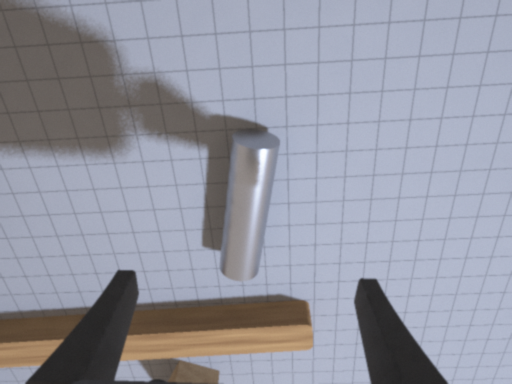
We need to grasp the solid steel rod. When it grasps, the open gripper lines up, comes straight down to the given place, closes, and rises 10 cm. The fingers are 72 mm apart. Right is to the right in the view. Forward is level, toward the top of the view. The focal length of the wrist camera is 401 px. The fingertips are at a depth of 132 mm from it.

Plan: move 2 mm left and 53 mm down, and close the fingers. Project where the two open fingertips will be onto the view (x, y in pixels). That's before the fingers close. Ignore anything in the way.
(165, 197) and (328, 203)

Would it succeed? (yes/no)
no

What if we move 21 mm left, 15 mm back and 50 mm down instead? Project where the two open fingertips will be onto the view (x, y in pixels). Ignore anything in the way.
(124, 227) and (282, 232)

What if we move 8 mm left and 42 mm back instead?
(134, 363) and (322, 369)

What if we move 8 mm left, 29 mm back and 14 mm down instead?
(136, 311) and (318, 317)
